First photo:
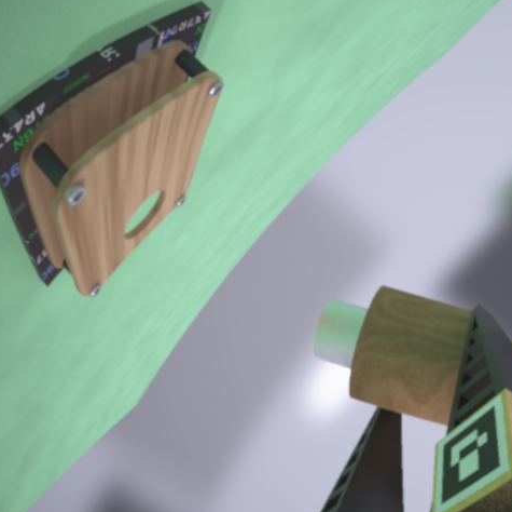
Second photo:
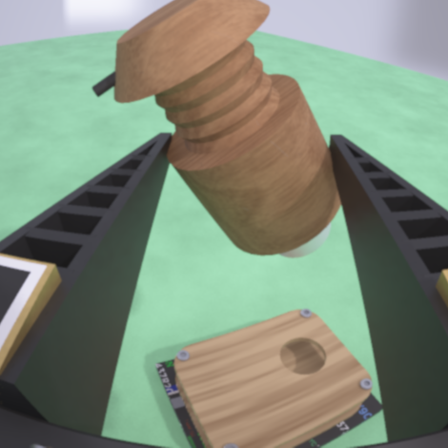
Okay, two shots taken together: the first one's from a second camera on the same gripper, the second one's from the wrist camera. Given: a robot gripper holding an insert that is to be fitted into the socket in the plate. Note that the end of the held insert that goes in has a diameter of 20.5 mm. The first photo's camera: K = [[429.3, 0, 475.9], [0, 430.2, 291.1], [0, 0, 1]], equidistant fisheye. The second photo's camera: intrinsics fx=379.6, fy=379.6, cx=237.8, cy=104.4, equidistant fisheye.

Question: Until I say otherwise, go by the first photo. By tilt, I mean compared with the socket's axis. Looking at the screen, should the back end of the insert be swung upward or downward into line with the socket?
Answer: downward
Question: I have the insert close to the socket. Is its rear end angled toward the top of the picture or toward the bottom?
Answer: Top
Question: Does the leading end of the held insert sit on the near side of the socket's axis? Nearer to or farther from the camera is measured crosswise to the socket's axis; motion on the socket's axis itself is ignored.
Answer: Yes
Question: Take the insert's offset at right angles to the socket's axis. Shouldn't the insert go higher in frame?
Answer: No
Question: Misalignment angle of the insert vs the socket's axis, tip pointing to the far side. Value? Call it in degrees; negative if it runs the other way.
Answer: 27
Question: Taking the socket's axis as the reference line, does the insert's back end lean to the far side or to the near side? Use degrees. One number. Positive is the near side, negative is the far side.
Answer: 27
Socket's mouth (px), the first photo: (145, 214)
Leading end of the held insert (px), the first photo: (325, 328)
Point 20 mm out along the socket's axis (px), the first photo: (185, 253)
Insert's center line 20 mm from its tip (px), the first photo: (382, 346)
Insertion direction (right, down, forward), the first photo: [-0.68, -0.63, -0.38]
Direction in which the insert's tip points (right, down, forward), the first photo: [-0.96, -0.27, -0.05]
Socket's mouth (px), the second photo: (303, 355)
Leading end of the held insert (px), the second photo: (301, 232)
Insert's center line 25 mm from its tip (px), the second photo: (268, 179)
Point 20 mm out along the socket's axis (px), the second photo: (312, 330)
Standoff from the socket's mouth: 72.4 mm
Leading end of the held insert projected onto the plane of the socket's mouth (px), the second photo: (271, 354)
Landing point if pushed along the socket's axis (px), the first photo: (161, 183)
